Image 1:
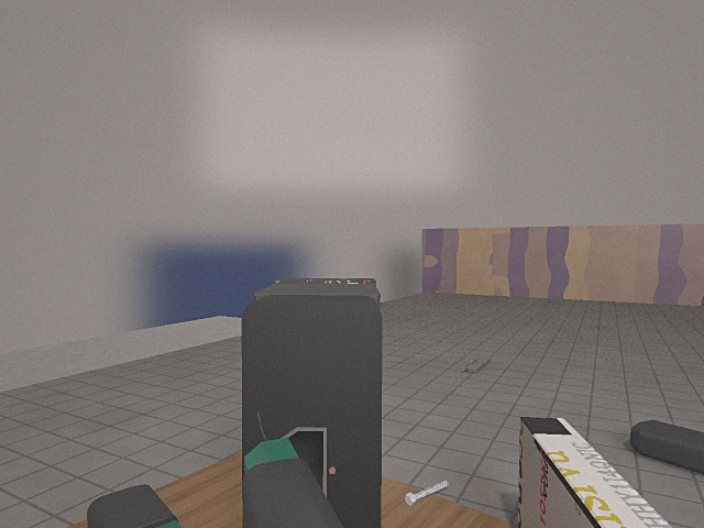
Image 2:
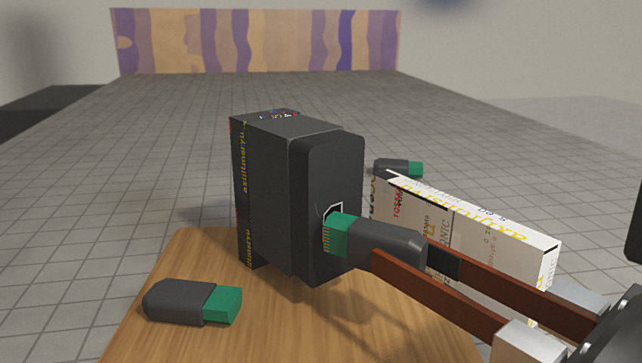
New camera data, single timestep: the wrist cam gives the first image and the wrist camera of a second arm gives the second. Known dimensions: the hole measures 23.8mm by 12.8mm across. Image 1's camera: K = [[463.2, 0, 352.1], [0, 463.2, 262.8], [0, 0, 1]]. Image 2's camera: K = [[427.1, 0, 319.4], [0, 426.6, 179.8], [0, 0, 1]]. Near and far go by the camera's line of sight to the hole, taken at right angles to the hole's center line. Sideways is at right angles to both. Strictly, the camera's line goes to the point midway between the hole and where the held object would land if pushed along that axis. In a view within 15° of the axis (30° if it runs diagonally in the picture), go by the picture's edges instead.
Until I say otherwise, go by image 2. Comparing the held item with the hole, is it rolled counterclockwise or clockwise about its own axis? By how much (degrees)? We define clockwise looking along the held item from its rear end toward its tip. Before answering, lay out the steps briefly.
Across its tip, its midline runs from (328, 215) to (328, 251)
Matched to the hole, that would run from (328, 214) to (328, 251)
So it's rolled about 1° counterclockwise
Answer: counterclockwise, 1°
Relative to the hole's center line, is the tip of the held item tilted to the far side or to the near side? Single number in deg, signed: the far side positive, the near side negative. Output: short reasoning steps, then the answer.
If it were straight, the held item would be seen about 49° from end-on
It's seen about 64° from end-on
Its rear end leans 64 - 49 = 15° to the far side, so its tip points to the near side
Answer: -15
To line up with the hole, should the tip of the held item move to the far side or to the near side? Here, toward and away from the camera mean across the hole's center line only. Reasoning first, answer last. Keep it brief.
Image 2: tip at (328, 233), hole at (332, 224)
Image 1: tip at (267, 481), hole at (301, 470)
Let g be the gap along the axis, d the offset away from image 2's camera, and s the offset downward in image 2
s ≈ 5.6 mm
In image 2 it looks 0.4 mm out along the axis: 0.75 g + 0.66 d - 0.01 s = 0.4
In image 1 it looks -9.0 mm across the axis (right is positive): 0.9 d - 0.44 s = -9.0
Solving: g = 7.0 mm, d = -7.3 mm
Answer: far side
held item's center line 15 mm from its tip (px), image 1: (276, 508)
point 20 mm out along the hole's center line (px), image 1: (293, 507)
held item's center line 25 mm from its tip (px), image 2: (368, 245)
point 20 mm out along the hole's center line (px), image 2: (356, 237)
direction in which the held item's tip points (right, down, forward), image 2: [-0.86, -0.18, 0.48]
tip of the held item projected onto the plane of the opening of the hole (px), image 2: (320, 229)
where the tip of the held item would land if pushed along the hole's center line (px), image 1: (271, 469)
